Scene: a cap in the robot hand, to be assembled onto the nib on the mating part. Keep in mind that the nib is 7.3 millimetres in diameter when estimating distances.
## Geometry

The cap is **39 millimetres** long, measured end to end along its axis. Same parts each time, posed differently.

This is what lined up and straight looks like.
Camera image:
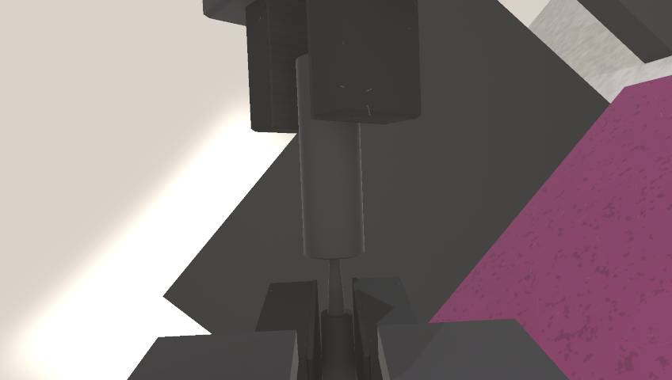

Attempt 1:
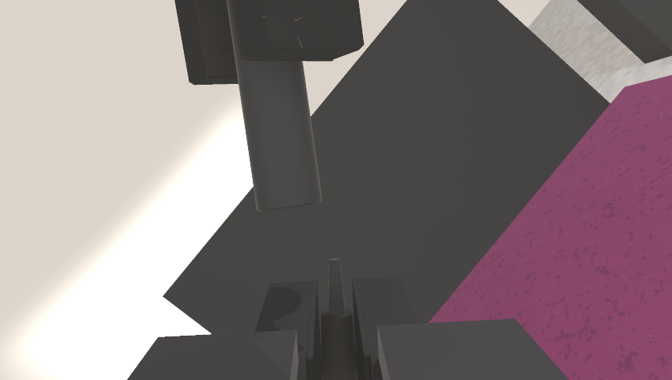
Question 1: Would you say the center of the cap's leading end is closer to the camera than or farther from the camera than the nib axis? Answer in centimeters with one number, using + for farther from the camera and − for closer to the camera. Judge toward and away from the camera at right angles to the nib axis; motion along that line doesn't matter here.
-0.6
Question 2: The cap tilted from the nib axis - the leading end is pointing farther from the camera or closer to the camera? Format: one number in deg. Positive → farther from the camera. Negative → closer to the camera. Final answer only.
-1
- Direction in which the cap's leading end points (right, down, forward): [0.14, 0.99, 0.02]
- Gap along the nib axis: 1.2 cm

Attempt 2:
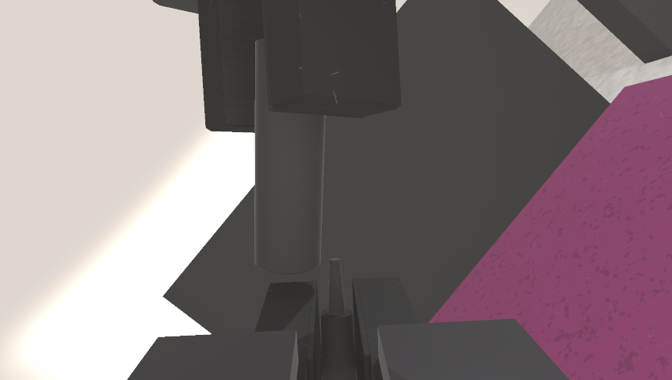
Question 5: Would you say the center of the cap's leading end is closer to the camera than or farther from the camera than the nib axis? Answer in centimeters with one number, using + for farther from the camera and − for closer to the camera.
-0.7
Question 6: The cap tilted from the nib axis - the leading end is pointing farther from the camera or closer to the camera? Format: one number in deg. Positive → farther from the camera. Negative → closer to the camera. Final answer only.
8
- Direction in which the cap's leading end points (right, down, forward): [-0.04, 0.98, 0.18]
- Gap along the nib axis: 0.1 cm

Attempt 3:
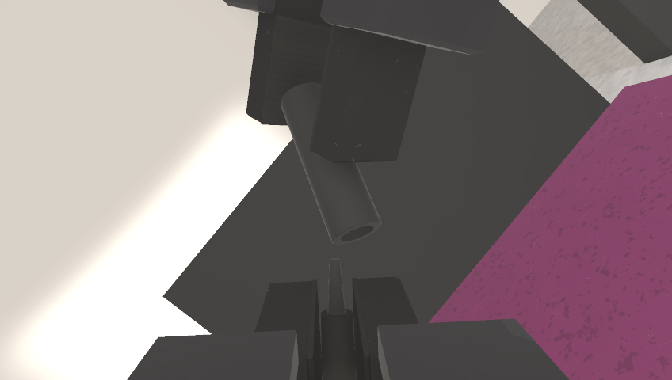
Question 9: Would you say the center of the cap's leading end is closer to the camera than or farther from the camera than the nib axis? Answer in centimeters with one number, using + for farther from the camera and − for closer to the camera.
1.0
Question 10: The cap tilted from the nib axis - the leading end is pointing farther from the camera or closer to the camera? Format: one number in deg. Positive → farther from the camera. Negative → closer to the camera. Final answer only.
-24
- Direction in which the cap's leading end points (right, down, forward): [0.34, 0.87, -0.36]
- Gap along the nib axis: 0.4 cm

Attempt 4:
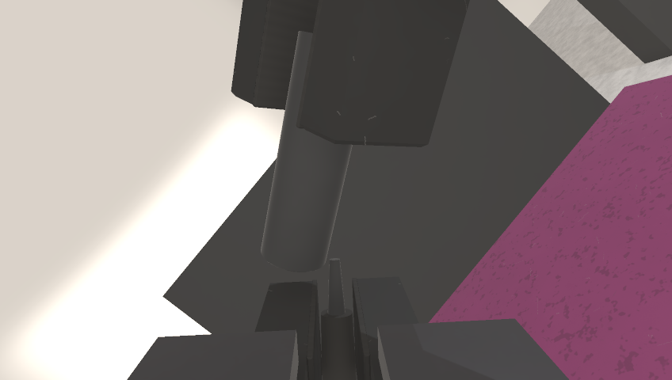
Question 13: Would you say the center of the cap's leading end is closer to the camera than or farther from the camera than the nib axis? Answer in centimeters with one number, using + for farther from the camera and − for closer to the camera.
-0.7
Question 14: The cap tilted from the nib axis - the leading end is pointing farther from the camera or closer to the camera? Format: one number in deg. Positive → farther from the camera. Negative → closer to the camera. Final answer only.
17
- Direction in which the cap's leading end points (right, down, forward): [-0.21, 0.93, 0.31]
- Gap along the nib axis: 0.2 cm
